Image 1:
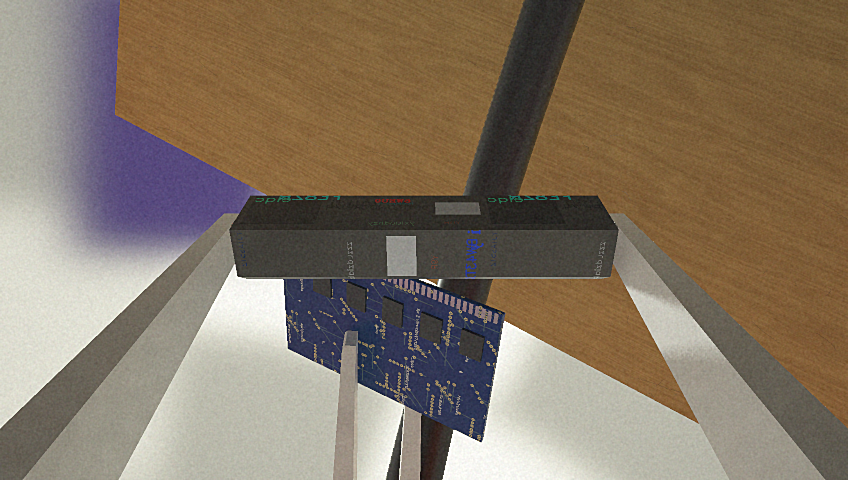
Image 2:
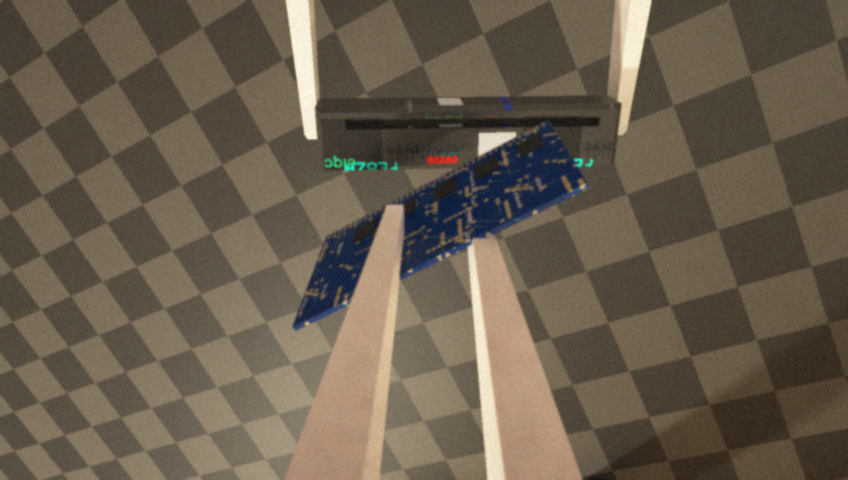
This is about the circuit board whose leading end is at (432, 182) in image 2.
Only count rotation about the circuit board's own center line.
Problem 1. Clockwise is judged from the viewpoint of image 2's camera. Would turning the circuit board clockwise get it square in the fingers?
Yes

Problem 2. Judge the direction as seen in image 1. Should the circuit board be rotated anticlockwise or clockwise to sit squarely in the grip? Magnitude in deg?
Anticlockwise, 30°
